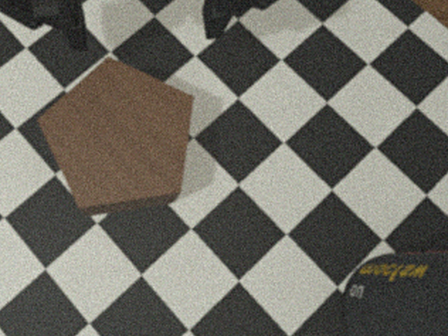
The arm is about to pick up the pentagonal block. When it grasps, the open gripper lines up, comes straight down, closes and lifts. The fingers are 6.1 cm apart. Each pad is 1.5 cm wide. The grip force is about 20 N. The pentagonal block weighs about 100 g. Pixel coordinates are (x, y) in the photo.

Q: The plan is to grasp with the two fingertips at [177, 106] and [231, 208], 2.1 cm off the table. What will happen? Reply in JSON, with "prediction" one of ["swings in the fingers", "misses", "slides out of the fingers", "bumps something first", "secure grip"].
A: {"prediction": "bumps something first"}
